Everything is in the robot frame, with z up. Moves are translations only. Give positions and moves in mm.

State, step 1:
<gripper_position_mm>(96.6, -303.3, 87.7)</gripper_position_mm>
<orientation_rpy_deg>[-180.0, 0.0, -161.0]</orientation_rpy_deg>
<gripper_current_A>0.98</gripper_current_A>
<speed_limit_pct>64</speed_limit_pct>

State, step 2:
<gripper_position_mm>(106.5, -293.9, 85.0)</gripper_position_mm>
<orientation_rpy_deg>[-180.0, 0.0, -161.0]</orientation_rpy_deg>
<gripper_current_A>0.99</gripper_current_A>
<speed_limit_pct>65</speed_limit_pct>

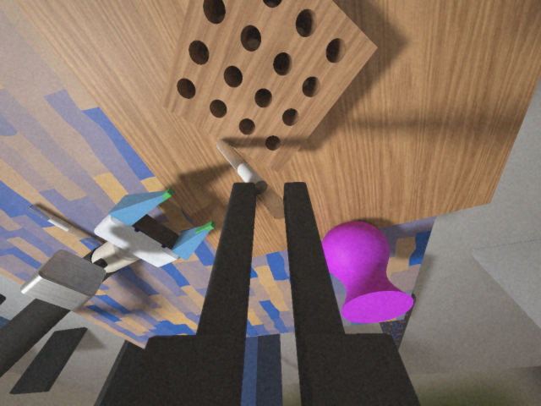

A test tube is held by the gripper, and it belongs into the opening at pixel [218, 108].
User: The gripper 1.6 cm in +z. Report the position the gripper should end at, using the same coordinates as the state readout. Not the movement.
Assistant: (106.5, -293.9, 101.0)
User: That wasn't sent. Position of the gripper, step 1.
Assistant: (96.6, -303.3, 87.7)
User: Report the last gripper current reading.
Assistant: 0.99 A
